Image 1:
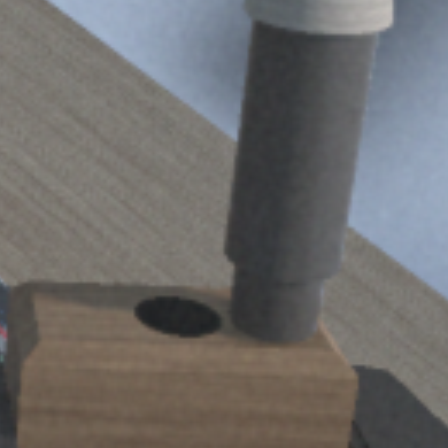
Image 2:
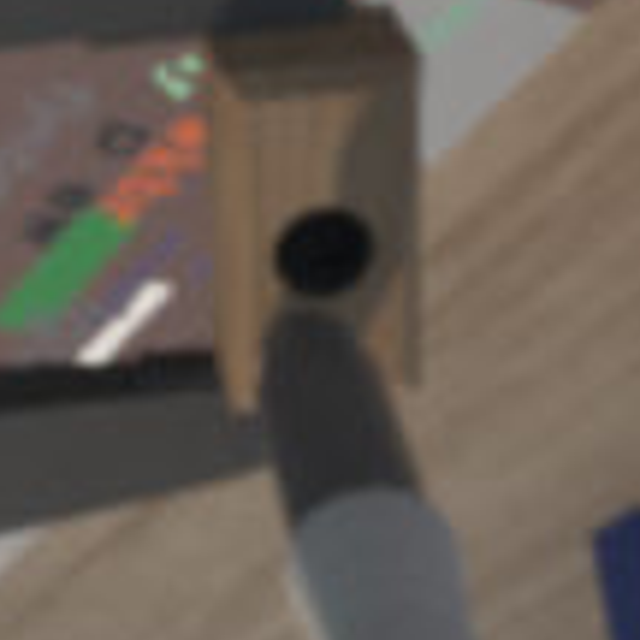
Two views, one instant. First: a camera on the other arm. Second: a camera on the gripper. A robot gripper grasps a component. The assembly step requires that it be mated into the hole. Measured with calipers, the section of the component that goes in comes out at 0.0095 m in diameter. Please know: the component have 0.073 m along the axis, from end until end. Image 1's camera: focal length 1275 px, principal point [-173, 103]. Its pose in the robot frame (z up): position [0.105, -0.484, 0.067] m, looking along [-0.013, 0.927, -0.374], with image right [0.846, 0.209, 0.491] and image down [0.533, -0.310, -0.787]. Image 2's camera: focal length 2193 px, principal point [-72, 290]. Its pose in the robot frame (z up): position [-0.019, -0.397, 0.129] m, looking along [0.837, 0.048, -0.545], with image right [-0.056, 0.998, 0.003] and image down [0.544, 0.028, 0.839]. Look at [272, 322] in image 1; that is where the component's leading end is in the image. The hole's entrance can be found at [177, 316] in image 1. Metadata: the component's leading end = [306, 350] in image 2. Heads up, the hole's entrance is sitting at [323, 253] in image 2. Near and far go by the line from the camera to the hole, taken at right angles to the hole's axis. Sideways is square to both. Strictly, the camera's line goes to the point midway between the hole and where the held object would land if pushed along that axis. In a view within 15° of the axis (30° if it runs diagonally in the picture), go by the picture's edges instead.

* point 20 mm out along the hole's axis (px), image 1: [195, 150]
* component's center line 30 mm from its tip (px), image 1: [308, 66]
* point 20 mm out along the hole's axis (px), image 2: [367, 357]
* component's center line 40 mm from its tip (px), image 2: [381, 594]
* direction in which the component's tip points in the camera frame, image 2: [0.00, -0.46, 0.89]
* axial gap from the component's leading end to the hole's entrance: 0.7 mm
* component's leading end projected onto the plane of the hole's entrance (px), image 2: [305, 346]
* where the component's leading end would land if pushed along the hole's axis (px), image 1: [271, 327]
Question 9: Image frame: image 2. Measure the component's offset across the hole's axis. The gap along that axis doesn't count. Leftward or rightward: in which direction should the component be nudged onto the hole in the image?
Rightward
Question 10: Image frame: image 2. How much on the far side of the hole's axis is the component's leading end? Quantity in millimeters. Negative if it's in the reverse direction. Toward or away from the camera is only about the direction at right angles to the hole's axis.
+8.8
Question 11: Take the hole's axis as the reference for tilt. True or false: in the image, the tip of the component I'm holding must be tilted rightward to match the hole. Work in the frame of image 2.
False
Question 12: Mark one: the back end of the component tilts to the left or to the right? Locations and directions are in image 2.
left
